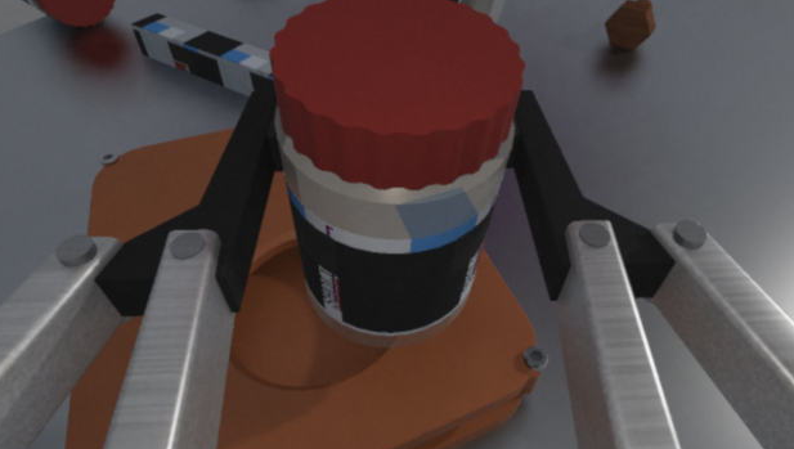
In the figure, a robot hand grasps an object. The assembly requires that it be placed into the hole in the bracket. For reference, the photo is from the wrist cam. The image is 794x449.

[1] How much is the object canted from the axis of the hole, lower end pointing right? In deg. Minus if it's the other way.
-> -2

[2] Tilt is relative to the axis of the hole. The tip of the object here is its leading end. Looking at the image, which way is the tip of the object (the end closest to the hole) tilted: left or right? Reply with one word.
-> left
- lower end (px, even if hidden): (390, 270)
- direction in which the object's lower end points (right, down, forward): [-0.09, 0.68, 0.73]
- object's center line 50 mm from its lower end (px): (396, 139)

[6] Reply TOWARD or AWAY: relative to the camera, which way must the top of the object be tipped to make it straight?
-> AWAY

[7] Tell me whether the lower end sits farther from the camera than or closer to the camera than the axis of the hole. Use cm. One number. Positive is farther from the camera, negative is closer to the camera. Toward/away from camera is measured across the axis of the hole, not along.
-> -0.84
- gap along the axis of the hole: 1.79 cm
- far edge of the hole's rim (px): (311, 230)
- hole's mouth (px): (315, 296)
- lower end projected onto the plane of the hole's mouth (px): (391, 306)
